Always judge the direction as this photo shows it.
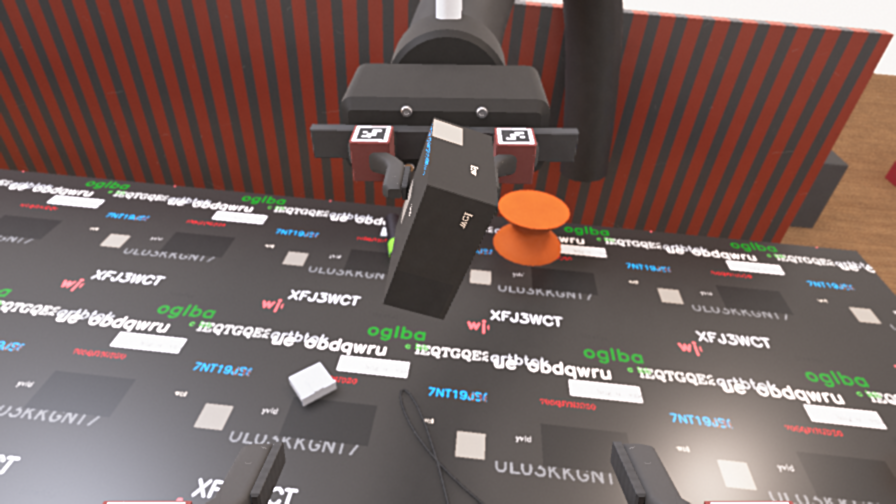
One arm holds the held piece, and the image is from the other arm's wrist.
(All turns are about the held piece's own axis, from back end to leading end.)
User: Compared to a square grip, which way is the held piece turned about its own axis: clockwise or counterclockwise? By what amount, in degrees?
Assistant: clockwise, 19°
